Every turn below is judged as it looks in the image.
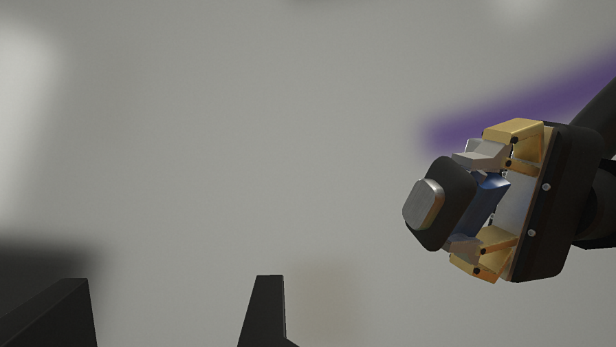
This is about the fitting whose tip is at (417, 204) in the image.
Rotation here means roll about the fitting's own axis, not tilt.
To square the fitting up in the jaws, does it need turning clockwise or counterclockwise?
Counterclockwise

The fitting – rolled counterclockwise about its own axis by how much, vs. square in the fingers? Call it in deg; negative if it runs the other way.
-18.6
